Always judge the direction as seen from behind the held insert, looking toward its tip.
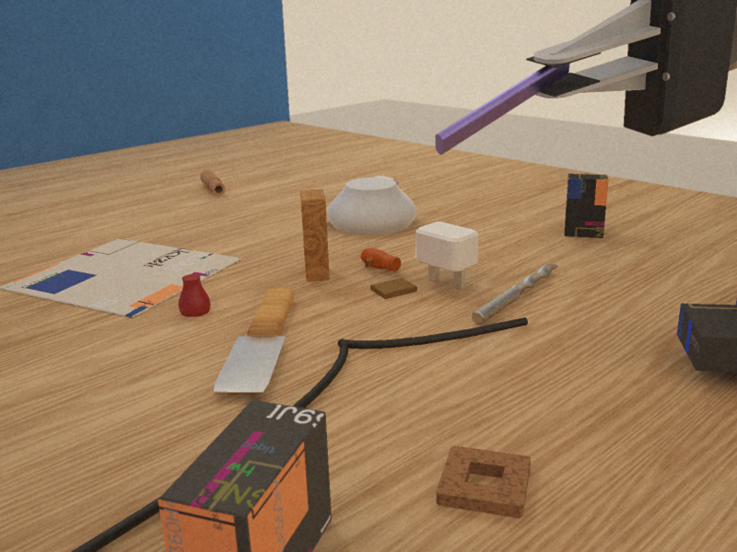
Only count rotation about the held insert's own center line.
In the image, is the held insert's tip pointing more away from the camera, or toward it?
Toward

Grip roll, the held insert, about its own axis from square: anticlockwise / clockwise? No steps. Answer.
Anticlockwise
